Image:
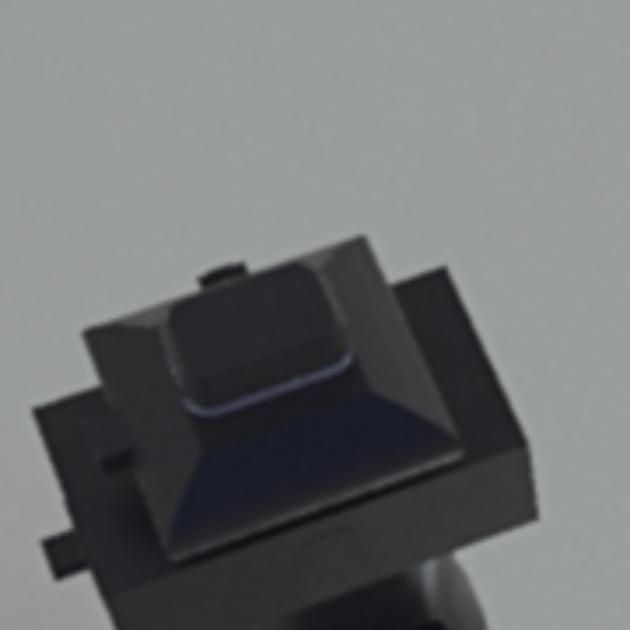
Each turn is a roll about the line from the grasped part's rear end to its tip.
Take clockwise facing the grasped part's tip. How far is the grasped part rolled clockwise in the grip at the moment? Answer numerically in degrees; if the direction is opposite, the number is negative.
6

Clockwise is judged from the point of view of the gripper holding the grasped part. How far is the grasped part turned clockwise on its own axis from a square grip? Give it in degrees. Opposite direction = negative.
-6

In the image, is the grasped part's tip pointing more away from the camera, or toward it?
Toward

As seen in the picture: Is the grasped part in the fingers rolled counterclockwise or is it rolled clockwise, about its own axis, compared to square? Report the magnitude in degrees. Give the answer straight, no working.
Clockwise, 6 deg
